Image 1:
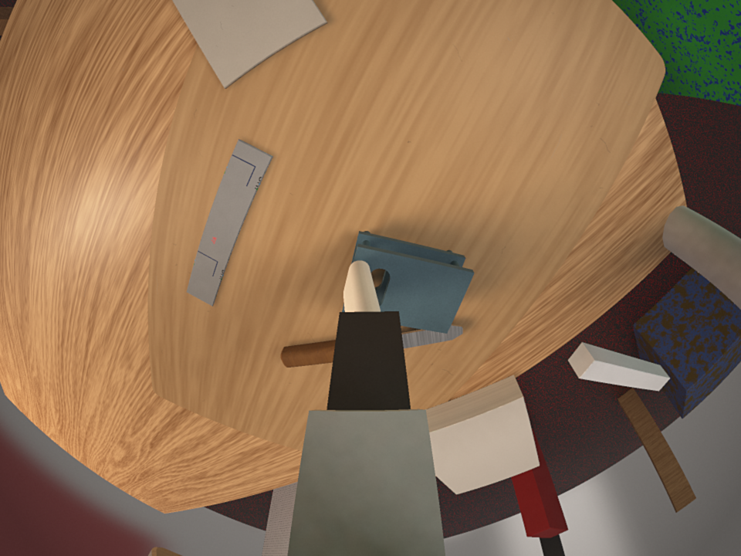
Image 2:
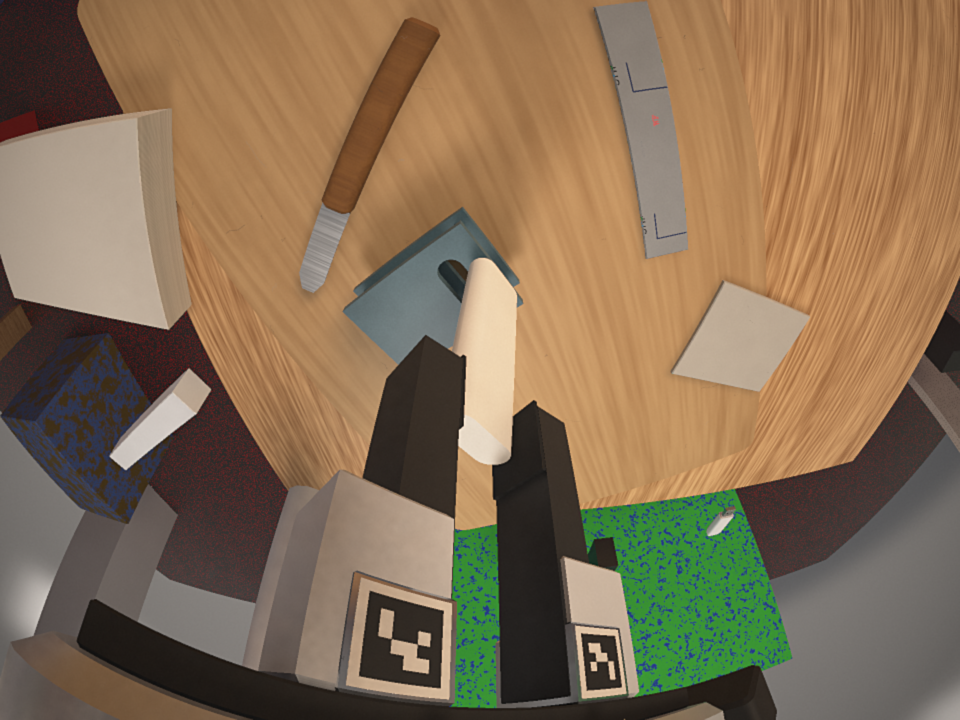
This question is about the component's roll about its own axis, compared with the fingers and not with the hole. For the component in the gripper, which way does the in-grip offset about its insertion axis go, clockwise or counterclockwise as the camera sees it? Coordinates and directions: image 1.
clockwise
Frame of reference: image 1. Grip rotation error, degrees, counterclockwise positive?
-15°
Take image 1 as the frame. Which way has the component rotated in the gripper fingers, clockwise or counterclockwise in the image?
Clockwise
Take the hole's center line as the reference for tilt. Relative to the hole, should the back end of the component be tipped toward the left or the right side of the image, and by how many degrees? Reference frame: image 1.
Toward the left side, 7 degrees
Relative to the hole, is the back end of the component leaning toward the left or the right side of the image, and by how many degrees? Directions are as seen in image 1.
Toward the right side, 7 degrees
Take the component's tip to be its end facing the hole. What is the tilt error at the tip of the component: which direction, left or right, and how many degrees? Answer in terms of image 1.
Left, 7°
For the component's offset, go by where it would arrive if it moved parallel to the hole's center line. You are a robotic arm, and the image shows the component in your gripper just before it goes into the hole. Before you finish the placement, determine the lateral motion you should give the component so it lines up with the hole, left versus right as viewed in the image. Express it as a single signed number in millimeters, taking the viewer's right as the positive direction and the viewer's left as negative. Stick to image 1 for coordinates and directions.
+10.7 mm
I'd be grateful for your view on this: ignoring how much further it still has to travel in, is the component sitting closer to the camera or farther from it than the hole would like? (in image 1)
closer
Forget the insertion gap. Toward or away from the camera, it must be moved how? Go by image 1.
Away from the camera
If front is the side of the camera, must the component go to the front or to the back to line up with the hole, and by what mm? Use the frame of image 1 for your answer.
To the back, 6.9 mm.
